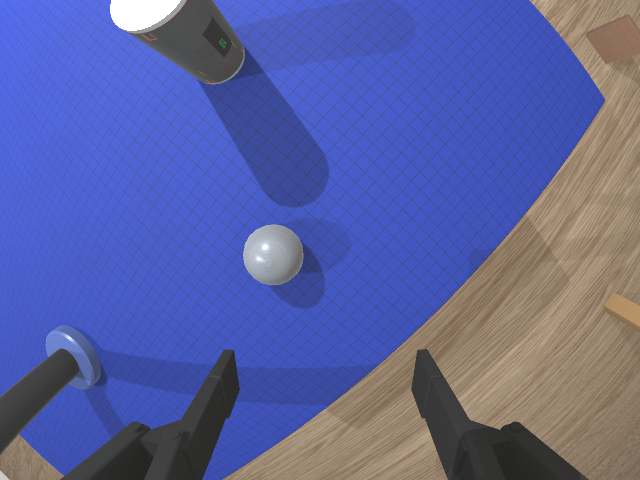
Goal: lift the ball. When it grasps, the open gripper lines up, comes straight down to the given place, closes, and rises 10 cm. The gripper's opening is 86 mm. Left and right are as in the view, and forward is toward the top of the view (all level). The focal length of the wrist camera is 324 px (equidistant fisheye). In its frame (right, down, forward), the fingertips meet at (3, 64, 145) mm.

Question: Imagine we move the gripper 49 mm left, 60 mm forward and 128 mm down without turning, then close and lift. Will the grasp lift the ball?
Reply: No.
